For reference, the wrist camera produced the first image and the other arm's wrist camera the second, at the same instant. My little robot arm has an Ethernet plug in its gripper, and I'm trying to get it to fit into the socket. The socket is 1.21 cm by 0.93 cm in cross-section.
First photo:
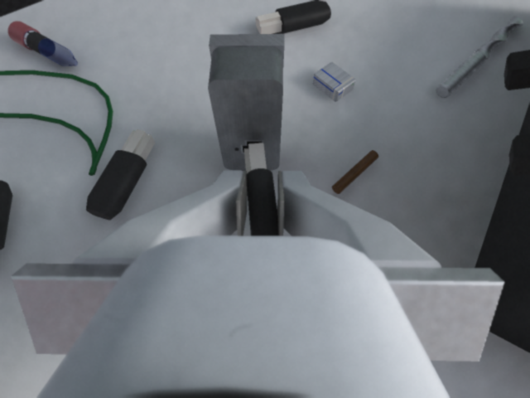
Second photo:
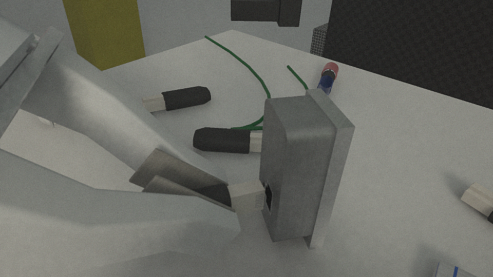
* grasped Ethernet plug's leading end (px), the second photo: (261, 194)
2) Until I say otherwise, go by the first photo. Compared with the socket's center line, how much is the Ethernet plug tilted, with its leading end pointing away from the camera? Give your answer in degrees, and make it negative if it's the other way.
0
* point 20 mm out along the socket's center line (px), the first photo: (253, 185)
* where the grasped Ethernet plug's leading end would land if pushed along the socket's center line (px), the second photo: (270, 192)
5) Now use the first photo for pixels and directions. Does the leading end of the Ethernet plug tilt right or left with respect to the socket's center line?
left
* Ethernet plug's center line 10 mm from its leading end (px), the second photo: (239, 199)
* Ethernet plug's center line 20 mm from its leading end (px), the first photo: (260, 188)
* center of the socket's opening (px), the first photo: (254, 149)
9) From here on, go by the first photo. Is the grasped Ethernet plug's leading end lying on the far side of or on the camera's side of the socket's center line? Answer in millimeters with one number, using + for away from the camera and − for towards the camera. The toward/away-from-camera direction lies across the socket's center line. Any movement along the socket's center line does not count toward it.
-3.9
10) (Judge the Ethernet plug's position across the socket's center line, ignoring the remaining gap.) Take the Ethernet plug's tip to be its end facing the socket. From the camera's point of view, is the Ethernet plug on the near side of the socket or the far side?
The near side.
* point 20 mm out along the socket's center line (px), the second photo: (223, 204)
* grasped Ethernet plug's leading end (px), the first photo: (256, 150)
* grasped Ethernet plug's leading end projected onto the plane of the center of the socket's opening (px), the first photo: (256, 144)
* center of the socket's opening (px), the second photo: (269, 197)
